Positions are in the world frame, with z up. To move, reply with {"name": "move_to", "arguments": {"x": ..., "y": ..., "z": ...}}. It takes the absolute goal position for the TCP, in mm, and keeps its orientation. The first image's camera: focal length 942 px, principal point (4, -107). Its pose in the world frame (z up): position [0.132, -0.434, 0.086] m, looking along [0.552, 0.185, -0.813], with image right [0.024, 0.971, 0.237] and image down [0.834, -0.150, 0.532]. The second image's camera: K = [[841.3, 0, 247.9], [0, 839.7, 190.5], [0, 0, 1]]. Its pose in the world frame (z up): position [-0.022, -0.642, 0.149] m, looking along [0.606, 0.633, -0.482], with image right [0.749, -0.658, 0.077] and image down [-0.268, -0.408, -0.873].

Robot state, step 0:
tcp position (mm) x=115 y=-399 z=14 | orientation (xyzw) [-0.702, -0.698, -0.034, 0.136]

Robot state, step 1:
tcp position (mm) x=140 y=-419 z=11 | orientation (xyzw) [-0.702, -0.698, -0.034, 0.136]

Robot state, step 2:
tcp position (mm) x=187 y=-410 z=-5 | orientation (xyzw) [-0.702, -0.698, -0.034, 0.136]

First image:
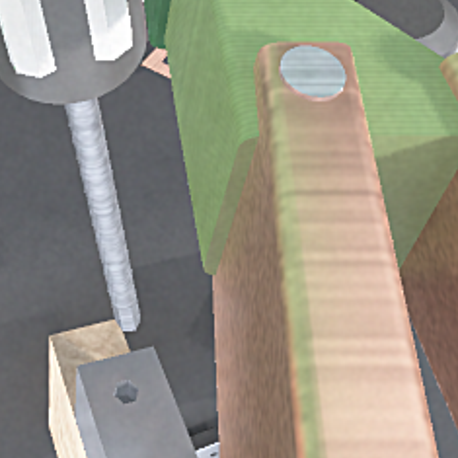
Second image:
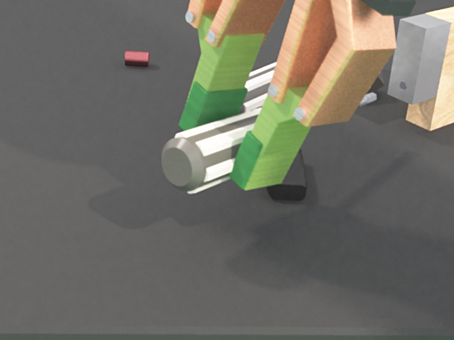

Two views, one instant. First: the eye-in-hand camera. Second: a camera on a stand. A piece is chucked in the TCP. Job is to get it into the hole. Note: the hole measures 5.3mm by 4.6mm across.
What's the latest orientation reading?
[-0.702, -0.698, -0.034, 0.136]
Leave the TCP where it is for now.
{"name": "move_to", "arguments": {"x": 187, "y": -410, "z": -5}}
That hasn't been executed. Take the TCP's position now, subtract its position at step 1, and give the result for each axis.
x=47 y=9 z=-16
